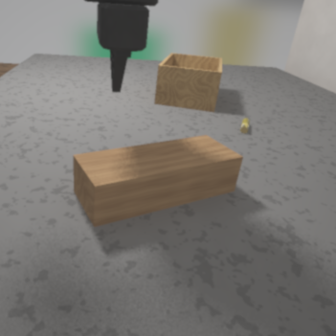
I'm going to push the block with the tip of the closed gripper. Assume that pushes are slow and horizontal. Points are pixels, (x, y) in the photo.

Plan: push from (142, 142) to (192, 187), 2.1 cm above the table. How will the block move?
It slides, and turns clockwise by about 50° (seen from above).
